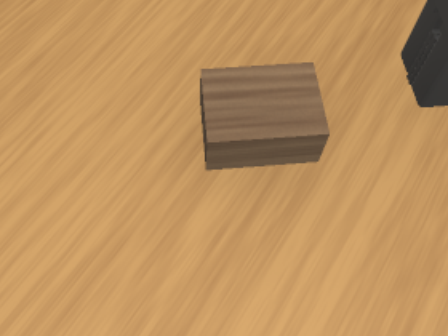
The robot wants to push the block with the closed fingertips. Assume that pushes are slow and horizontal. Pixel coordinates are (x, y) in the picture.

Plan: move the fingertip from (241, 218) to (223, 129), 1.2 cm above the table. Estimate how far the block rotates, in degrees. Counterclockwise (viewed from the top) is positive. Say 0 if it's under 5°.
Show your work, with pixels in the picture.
In the picture, it goes mostly up.
The center of mass is at (260, 115).
The push's line passes left of the center of mass.
Pushing up, left of the center of mass, turns it clockwise.
Answer: -26
